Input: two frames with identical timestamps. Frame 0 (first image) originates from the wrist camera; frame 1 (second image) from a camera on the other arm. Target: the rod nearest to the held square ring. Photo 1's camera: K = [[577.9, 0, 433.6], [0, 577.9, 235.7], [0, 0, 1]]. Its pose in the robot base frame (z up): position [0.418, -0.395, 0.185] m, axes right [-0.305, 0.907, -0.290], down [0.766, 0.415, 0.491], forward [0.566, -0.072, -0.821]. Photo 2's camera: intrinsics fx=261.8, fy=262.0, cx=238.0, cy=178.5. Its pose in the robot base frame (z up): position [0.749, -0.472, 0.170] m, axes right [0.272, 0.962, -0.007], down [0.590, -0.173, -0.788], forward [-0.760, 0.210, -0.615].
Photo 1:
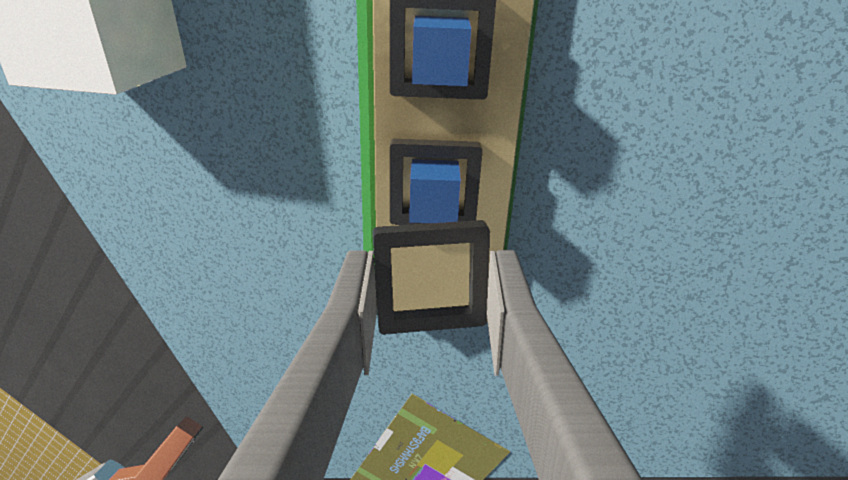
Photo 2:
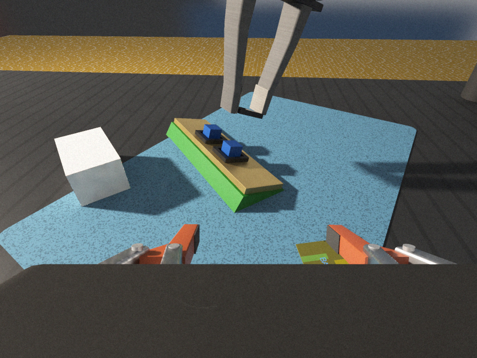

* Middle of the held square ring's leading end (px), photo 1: (430, 273)
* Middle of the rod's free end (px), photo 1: (434, 202)
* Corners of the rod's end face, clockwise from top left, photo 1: (410, 178), (460, 180), (457, 224), (409, 222)
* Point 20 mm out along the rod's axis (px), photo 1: (434, 234)
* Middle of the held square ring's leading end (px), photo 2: (242, 113)
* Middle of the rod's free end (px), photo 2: (233, 143)
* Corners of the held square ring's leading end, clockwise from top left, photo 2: (221, 107), (244, 112), (262, 119), (239, 113)
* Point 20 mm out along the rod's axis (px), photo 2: (237, 125)
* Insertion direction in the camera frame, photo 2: [-0.24, 0.85, 0.47]
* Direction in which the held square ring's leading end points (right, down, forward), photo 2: [-0.27, 0.92, 0.29]
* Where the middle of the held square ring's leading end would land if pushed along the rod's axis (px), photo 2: (234, 144)
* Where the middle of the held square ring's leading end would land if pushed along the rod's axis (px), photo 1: (431, 211)

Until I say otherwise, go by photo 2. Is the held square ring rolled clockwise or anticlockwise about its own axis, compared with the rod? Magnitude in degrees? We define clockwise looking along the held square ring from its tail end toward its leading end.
2° anticlockwise

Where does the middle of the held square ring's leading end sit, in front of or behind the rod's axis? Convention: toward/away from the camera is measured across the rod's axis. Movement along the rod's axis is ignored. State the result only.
In front

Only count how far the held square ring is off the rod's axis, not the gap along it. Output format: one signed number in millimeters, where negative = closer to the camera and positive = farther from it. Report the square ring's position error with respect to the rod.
-3

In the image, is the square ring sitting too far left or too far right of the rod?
Right

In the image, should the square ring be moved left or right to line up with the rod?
Left

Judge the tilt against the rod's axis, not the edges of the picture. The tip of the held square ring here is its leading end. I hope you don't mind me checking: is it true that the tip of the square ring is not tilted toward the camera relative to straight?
No

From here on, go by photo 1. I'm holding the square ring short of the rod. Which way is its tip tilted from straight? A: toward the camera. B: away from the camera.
B
